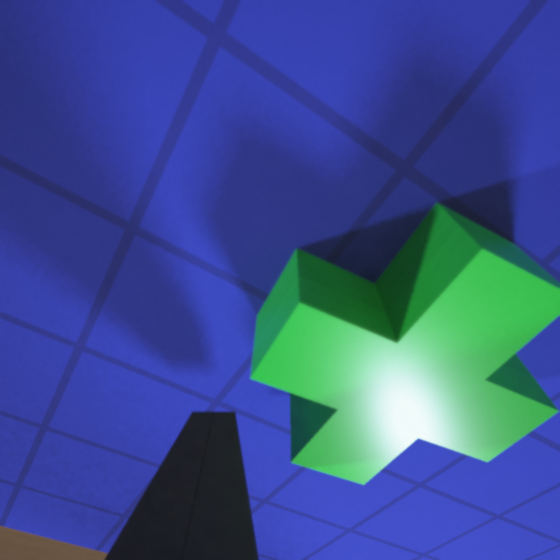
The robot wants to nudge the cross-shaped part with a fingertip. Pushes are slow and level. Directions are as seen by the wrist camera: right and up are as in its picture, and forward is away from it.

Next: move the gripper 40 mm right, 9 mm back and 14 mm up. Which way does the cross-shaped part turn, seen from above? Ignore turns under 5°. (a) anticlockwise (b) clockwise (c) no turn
a

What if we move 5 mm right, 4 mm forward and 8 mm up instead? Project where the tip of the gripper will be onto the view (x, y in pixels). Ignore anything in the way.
(235, 395)

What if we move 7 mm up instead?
(217, 404)
